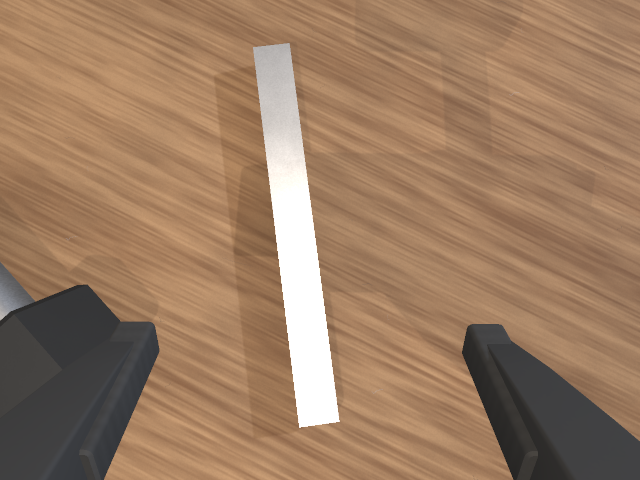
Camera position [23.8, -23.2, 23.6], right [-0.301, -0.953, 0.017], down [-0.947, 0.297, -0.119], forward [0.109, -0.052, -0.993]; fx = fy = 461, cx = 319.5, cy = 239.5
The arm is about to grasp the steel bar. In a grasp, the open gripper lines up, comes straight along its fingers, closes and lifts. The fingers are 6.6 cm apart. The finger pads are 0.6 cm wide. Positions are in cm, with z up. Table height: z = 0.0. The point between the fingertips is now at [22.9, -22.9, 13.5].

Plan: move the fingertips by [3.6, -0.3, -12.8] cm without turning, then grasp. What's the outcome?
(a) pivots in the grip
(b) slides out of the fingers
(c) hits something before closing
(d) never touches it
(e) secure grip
e

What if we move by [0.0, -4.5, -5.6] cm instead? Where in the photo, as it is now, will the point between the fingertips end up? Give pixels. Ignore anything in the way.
[437, 282]
